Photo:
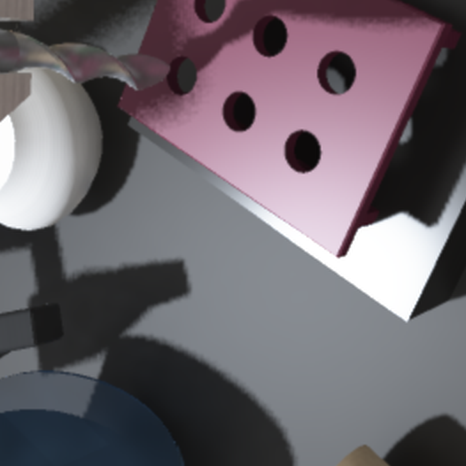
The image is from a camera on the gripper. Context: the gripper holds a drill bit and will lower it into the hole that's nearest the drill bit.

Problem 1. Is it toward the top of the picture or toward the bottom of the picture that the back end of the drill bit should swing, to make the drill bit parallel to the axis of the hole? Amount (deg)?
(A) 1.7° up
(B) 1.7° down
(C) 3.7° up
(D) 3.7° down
D
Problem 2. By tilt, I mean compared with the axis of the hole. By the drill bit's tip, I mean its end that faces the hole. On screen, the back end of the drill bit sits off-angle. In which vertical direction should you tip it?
Down
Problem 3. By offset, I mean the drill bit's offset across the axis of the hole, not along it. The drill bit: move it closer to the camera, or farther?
Closer
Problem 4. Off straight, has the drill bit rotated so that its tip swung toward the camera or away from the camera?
Away from the camera
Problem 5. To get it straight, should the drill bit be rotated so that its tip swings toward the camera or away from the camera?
Toward the camera
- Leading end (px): x=156, y=74
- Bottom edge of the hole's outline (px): x=180, y=95
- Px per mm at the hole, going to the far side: 4.2
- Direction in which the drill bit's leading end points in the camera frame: [0.50, 0.10, 0.86]
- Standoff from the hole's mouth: 3.0 mm
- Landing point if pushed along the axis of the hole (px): x=167, y=75
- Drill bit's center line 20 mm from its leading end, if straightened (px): x=77, y=72
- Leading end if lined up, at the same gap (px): x=171, y=75
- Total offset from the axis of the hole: 3.5 mm
